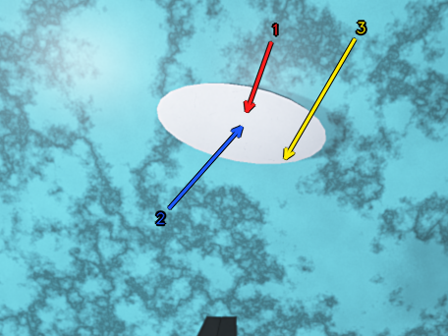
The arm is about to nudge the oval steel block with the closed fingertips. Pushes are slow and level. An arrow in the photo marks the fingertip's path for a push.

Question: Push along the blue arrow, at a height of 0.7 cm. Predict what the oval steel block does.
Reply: It slides along with almost no turn.
